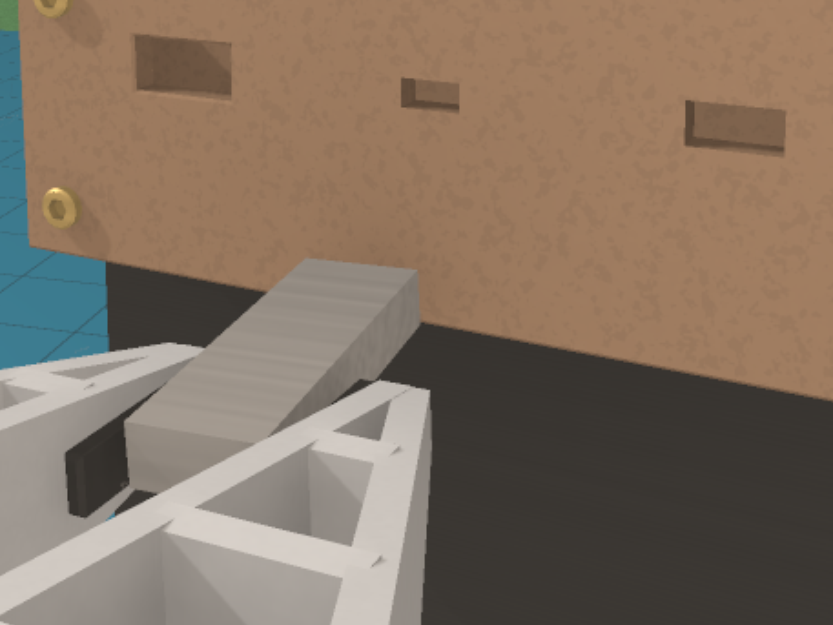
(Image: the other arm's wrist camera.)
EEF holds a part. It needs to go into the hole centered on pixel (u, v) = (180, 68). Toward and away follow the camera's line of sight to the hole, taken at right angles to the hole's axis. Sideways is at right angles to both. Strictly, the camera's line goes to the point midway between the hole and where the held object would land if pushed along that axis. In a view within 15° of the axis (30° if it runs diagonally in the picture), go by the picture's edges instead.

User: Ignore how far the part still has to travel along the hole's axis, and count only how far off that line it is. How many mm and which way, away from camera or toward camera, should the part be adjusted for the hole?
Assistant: 9.2 mm away from the camera.
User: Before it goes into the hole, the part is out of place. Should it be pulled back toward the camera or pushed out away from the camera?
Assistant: Pushed out
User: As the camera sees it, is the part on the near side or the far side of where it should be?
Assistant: the near side
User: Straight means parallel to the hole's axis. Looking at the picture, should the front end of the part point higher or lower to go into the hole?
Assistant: lower
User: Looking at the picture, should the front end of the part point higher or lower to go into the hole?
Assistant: lower
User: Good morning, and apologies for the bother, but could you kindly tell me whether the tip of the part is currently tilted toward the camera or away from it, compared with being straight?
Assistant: Away
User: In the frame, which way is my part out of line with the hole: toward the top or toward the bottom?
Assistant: bottom
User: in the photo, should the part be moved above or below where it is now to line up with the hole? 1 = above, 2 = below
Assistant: 1
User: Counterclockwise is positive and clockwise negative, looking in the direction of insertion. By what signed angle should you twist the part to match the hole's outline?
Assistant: -2°
